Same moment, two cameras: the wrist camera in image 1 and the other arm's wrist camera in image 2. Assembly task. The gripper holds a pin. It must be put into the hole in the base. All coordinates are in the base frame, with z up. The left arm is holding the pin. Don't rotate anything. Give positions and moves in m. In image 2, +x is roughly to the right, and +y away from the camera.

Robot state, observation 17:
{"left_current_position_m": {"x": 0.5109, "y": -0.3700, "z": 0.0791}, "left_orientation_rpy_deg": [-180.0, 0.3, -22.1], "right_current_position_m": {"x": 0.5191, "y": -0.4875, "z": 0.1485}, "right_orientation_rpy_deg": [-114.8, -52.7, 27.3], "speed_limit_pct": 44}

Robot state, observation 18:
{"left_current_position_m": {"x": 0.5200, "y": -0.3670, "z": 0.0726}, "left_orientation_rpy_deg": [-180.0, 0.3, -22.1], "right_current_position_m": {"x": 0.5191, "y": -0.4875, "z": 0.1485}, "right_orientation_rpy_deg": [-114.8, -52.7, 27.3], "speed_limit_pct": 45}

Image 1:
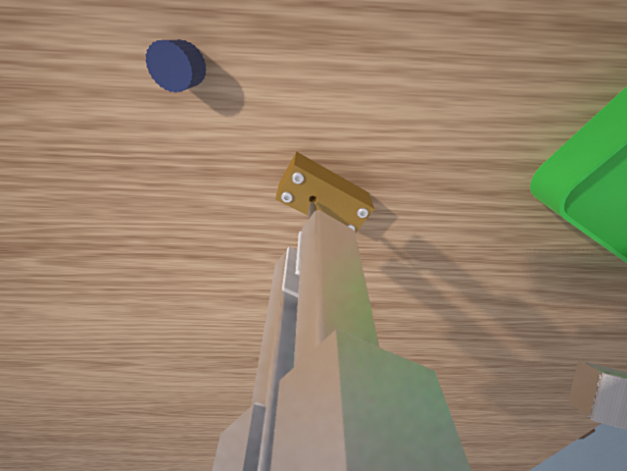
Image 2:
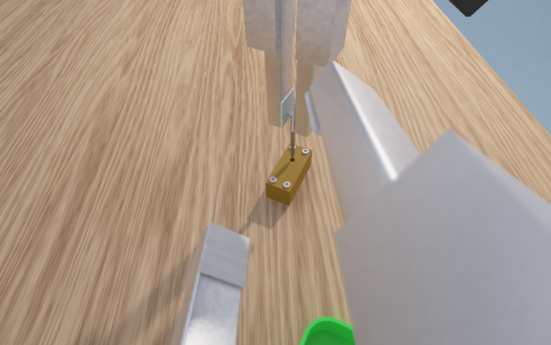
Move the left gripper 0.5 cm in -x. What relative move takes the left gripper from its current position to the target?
{"x": -0.0050, "y": 0.0000, "z": 0.0000}
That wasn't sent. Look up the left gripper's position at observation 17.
{"x": 0.5109, "y": -0.3700, "z": 0.0791}
